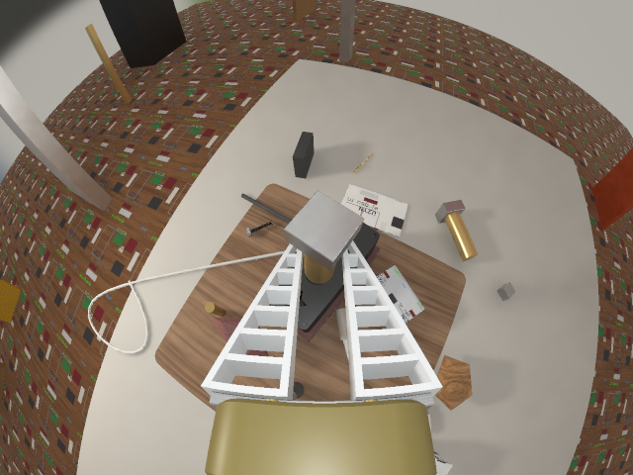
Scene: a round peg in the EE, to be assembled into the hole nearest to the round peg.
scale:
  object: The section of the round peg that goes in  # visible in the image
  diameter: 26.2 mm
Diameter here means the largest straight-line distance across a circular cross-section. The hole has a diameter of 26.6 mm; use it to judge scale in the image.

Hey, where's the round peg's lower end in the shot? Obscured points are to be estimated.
x=319, y=269
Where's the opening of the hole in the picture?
x=317, y=272
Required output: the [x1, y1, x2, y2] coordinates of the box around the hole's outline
[305, 260, 330, 285]
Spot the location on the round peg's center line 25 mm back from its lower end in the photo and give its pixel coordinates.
x=320, y=259
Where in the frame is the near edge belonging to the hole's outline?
x=318, y=285
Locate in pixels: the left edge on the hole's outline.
x=305, y=273
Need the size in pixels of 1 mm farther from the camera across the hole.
0.9
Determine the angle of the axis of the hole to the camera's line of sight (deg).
17
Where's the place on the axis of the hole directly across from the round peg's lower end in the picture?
x=317, y=260
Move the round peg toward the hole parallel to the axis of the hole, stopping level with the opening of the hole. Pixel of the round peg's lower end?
x=319, y=280
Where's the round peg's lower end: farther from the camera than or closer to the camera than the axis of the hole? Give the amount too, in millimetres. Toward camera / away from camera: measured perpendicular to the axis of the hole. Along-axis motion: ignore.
8.7 mm closer
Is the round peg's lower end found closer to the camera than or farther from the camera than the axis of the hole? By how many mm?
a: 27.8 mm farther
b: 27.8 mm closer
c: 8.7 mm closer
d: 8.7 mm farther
c
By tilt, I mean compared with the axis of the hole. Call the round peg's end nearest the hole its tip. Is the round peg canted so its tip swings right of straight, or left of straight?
Left
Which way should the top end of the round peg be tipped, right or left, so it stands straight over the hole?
It should be tipped left.
